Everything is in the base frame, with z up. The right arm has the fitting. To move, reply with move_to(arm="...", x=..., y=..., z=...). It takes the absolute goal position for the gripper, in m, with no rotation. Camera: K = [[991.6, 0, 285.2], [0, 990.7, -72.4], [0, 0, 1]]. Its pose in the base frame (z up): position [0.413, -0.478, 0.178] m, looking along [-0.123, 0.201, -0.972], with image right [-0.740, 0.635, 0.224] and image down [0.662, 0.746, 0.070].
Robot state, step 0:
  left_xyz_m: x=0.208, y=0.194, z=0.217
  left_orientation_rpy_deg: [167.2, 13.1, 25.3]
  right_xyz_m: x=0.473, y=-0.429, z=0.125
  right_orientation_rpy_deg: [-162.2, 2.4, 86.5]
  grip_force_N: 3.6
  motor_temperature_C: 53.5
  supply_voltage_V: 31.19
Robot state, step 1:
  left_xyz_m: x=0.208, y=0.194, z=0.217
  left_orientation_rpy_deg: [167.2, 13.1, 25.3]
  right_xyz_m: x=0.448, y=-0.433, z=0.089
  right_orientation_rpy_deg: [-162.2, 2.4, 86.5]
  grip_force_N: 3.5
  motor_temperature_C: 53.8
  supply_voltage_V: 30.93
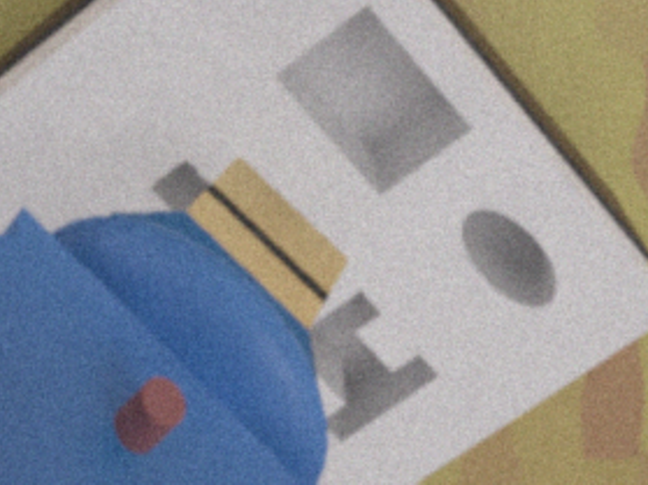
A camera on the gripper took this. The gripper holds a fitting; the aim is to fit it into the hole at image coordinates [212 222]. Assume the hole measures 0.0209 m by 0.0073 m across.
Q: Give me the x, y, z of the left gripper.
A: x=0.208, y=0.194, z=0.217

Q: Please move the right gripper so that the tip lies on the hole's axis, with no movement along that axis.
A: move_to(arm="right", x=0.462, y=-0.432, z=0.085)

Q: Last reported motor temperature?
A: 53.8 C
